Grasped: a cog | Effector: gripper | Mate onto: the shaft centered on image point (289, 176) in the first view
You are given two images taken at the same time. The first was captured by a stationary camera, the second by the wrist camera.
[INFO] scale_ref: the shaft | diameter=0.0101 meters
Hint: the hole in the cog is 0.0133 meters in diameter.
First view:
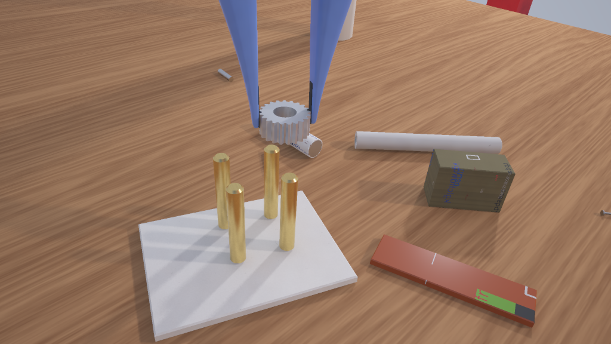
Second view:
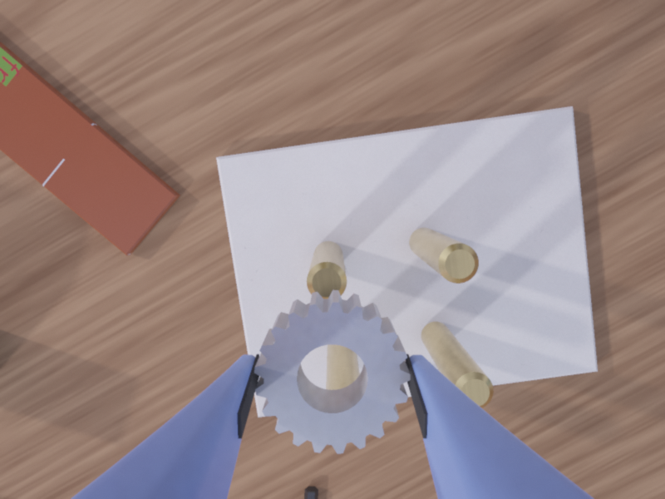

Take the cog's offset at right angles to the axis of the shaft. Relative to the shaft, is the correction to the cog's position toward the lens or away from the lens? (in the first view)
Toward the lens
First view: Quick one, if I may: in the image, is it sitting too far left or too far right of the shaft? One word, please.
left
